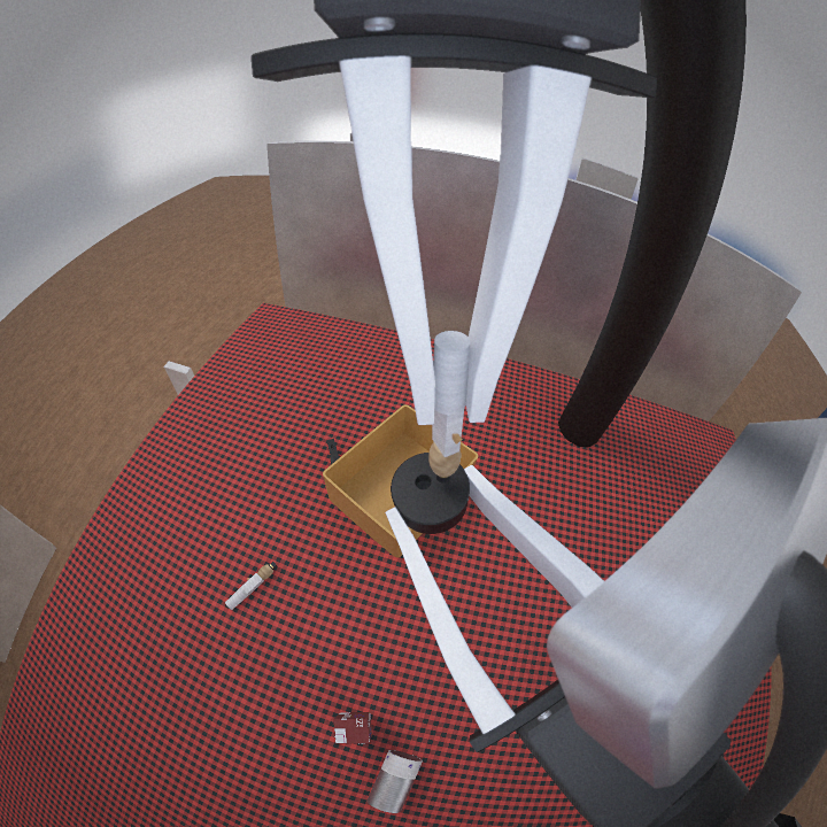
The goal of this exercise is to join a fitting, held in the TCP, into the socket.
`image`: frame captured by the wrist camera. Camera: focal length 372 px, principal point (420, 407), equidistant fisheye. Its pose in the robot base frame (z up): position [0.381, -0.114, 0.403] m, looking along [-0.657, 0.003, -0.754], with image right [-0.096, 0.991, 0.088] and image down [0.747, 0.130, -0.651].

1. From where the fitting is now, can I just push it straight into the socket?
No. Swing the fitting's back end 3° left and 10° closer to the camera, pivoting on its tip. Shift the fitting 9.2 mm left and 0.9 mm farther from the camera. Then slide it straight in.
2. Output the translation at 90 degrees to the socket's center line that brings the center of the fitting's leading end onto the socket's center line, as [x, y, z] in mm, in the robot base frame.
[0.3, -9.1, -1.2]
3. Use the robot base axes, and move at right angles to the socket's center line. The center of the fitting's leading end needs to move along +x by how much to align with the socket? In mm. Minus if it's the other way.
0.3
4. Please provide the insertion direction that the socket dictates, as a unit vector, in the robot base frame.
[-0.12, 0.13, -0.98]
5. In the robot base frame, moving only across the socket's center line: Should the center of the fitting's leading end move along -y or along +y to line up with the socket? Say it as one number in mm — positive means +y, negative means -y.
-9.1
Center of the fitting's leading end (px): (443, 477)
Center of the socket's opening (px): (423, 481)
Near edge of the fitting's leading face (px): (443, 483)
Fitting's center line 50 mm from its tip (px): (448, 396)
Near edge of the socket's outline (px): (423, 489)
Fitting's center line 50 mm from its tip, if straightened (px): (443, 415)
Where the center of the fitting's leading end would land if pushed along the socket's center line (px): (443, 482)
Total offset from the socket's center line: 9.2 mm
